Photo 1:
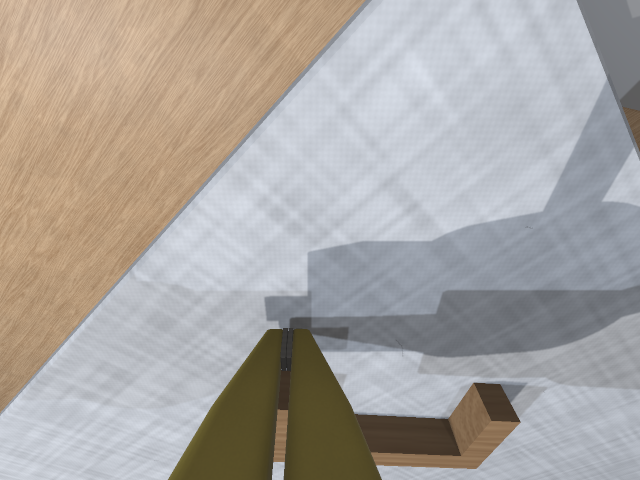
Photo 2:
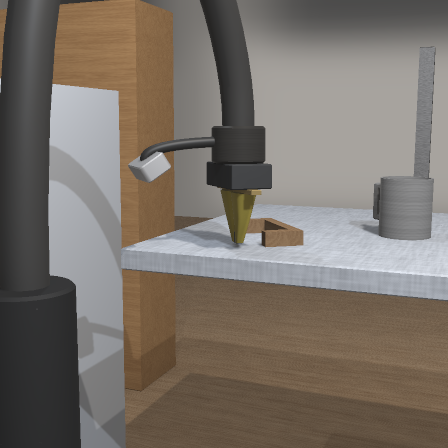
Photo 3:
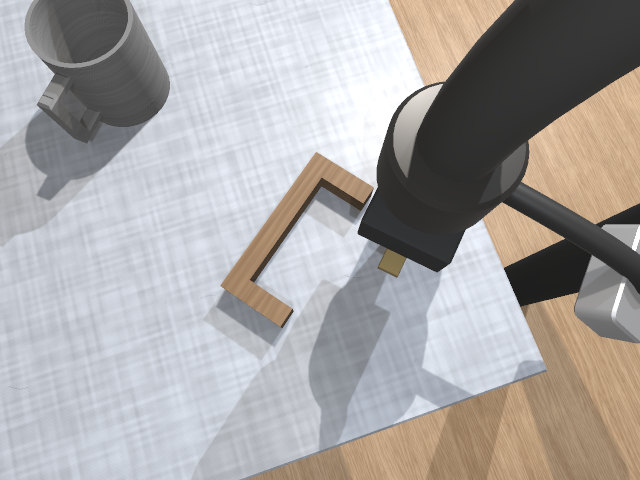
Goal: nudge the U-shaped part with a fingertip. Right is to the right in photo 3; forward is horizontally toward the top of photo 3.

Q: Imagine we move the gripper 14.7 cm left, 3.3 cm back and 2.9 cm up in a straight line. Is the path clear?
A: Yes.
